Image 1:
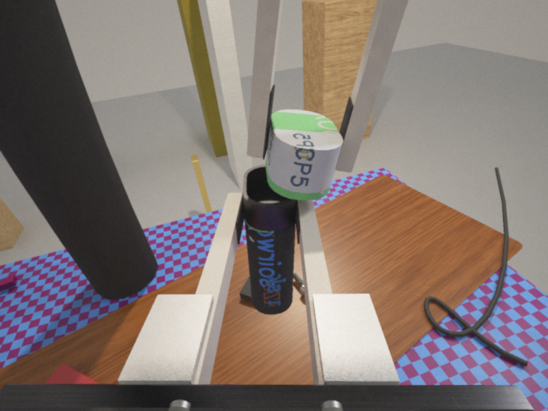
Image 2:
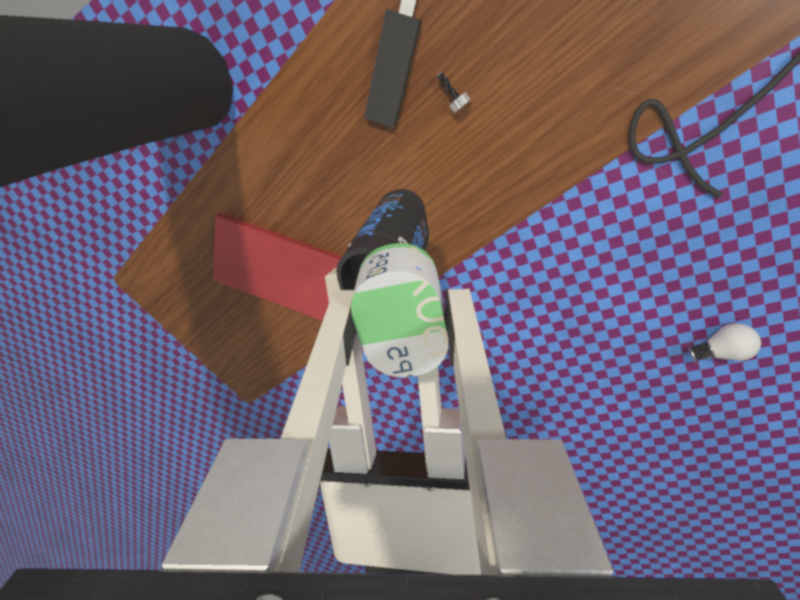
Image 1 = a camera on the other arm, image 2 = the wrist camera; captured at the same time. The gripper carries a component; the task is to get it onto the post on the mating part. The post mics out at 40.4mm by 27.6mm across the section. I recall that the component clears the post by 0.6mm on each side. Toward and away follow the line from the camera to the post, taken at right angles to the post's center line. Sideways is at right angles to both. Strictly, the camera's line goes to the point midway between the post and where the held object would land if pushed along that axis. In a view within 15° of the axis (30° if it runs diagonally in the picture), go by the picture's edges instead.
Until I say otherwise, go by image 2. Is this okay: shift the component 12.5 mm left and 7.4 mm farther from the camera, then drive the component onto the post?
Not yet. Tilt the component's back end 6.9 degrees left and 3.2 degrees farther from the camera, pivoting on its leading end. Turn it 2.2 degrees clockwise, as seen from its back end. Then make that move, and slide it straight on.
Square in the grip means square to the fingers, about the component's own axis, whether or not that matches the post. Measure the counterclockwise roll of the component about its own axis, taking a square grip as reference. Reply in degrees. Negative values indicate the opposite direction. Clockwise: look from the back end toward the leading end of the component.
11.7
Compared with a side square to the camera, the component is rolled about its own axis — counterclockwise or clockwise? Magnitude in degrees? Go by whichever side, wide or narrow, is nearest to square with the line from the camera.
15.8 degrees counterclockwise
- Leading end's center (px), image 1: (296, 174)
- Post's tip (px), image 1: (268, 183)
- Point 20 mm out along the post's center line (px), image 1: (268, 149)
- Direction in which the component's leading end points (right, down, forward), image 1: [-0.12, 0.78, 0.61]
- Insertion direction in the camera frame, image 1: [0.01, 0.79, 0.61]
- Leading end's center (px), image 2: (402, 293)
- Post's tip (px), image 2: (371, 291)
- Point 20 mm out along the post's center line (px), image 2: (360, 315)
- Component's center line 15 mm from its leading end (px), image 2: (401, 311)
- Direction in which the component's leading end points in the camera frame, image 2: [0.03, -0.47, 0.88]
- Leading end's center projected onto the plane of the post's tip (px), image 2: (404, 288)
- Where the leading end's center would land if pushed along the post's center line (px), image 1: (295, 182)
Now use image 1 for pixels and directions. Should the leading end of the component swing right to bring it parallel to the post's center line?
Yes
